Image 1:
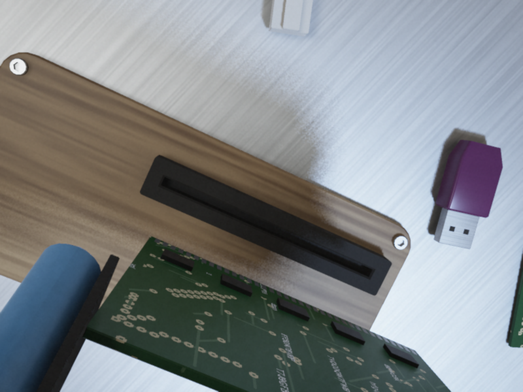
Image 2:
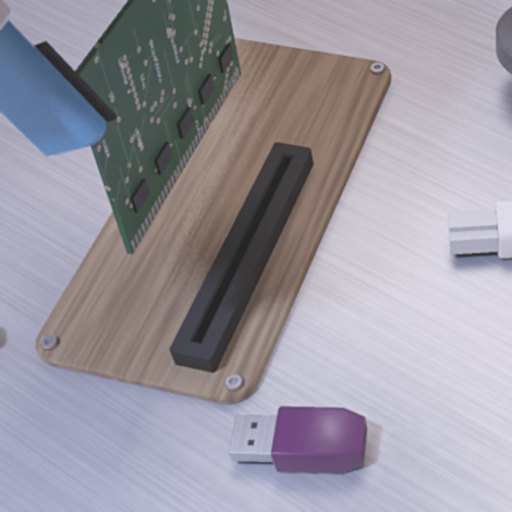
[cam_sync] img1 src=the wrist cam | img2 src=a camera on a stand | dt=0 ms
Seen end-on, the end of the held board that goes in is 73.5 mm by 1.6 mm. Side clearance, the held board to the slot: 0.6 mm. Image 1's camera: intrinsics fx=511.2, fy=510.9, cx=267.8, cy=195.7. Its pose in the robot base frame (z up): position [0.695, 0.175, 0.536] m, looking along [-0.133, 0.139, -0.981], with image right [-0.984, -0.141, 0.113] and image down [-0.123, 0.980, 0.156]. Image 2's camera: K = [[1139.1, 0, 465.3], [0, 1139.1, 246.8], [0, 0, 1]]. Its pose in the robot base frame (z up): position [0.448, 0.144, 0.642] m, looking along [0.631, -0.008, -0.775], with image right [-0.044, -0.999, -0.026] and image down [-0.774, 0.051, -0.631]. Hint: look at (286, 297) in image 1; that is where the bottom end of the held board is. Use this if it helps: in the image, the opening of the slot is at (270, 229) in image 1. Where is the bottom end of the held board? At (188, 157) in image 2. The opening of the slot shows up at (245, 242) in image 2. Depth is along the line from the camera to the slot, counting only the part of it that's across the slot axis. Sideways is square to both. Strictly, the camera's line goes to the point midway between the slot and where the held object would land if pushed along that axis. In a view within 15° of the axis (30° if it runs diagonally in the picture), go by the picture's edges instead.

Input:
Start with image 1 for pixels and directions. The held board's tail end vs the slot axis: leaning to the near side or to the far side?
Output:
Near side
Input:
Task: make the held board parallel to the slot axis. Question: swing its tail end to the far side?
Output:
Yes
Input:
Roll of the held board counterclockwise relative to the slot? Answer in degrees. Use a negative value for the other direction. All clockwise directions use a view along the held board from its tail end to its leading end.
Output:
0
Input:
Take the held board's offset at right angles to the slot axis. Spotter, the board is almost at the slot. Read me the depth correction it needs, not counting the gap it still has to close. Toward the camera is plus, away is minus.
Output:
+7.8 mm
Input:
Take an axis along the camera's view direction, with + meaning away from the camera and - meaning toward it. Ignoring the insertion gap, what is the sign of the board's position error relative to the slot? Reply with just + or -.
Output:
+
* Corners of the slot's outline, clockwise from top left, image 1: (165, 177), (372, 269), (368, 277), (161, 185)
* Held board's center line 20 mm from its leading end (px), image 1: (297, 327)
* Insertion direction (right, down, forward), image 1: [-0.11, -0.16, 0.98]
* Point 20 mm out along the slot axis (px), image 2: (232, 198)
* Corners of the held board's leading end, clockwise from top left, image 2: (234, 76), (239, 77), (135, 250), (129, 249)
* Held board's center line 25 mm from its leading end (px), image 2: (171, 88)
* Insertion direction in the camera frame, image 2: [0.03, 0.63, 0.78]
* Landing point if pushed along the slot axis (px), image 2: (215, 245)
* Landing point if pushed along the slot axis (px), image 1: (268, 256)
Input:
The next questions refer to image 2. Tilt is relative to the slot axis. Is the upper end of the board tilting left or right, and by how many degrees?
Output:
Right, 2 degrees
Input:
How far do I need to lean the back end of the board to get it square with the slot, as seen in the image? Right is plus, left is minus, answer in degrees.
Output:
-2°
